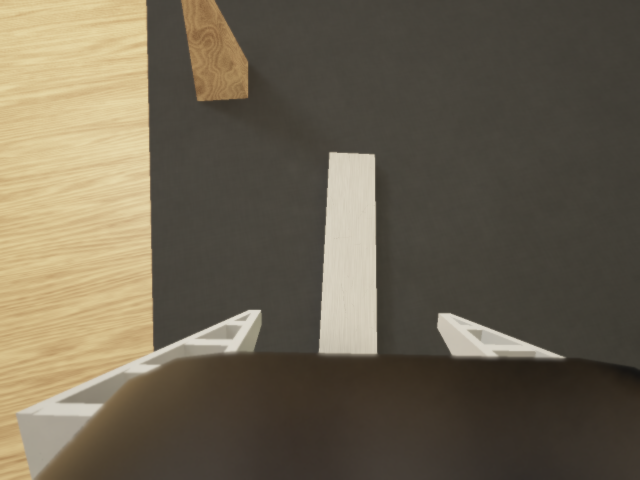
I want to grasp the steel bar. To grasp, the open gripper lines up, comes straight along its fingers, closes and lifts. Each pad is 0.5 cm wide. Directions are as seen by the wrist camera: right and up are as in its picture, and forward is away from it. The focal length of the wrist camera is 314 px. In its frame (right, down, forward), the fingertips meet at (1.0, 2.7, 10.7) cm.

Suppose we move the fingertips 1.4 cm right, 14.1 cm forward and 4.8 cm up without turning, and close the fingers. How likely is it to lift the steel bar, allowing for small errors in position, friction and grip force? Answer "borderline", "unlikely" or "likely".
borderline

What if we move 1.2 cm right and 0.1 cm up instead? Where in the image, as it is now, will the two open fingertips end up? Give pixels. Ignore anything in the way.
(297, 314) and (474, 317)

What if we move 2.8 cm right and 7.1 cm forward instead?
(334, 286) and (440, 288)
